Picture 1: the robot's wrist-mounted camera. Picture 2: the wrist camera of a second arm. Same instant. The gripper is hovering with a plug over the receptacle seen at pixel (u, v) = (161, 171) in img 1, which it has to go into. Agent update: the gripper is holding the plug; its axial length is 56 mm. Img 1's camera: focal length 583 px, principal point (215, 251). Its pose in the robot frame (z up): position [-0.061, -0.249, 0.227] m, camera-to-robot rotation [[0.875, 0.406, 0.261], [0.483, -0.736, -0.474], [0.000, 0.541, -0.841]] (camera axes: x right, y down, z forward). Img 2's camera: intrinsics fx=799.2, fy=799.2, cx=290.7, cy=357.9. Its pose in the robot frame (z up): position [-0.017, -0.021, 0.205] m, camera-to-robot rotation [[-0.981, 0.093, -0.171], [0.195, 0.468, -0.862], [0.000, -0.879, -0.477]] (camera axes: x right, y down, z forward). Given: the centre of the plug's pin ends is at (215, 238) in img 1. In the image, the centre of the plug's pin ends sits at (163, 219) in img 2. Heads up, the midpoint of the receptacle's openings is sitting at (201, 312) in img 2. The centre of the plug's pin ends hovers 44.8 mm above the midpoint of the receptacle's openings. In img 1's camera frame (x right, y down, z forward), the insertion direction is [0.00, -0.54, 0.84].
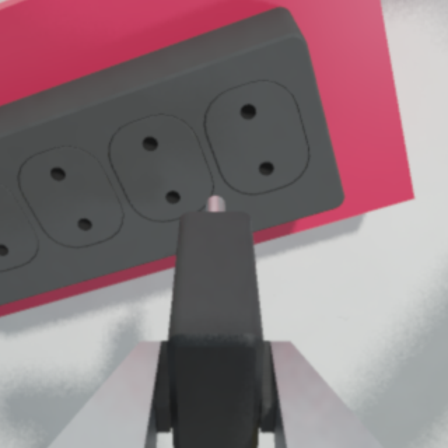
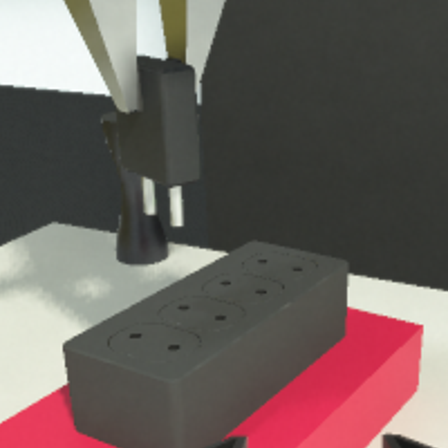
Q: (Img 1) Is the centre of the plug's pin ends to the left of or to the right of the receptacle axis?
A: right

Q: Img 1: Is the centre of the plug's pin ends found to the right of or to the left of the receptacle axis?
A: right

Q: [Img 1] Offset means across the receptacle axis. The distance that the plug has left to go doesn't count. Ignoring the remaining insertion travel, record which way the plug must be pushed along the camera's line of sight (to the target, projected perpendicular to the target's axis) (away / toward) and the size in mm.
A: Away, 5.0 mm

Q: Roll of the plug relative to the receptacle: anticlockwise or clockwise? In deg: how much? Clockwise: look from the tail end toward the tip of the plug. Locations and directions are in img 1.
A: clockwise, 19 degrees

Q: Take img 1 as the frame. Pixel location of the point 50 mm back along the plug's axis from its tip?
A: (215, 392)

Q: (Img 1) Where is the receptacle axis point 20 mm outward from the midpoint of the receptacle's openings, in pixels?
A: (156, 201)

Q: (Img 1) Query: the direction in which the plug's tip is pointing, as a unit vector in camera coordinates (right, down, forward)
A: [0.00, -0.54, 0.84]

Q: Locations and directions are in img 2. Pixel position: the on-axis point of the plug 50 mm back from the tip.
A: (152, 80)

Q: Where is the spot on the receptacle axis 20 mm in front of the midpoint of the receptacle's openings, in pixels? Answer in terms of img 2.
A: (199, 267)

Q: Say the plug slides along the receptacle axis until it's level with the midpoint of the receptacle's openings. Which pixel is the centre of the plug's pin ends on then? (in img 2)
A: (172, 326)

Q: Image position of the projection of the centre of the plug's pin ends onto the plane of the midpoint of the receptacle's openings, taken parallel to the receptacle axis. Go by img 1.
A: (215, 161)

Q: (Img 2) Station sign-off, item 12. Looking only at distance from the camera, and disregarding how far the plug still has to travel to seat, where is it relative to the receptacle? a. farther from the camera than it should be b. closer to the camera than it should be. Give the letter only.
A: b

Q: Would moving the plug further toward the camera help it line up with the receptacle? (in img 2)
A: No
